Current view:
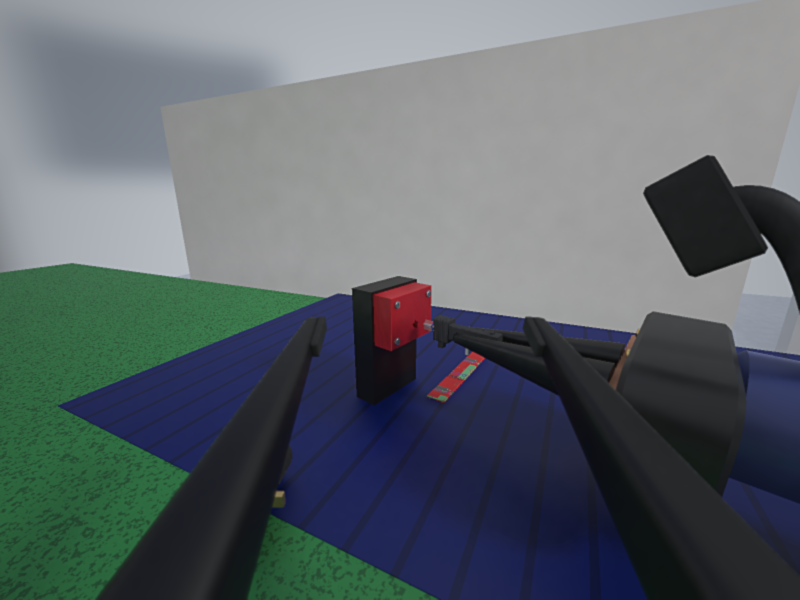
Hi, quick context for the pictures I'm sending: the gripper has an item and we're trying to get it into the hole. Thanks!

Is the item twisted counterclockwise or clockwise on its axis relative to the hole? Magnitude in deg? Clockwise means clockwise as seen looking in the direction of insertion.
Can't tell exactly from this view: probably between 9 degrees clockwise and 34 degrees counterclockwise. I'd look again from closer, or from another side.
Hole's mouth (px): [415, 324]
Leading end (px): [425, 324]
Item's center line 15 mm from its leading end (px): [443, 328]
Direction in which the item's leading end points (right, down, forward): [-0.78, -0.18, 0.60]
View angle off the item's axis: 58 degrees
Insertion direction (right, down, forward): [-0.77, -0.17, 0.61]
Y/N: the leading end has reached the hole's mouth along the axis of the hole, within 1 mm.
No
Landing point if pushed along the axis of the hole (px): [416, 321]
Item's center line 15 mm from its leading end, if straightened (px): [443, 328]
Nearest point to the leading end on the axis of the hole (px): [424, 327]
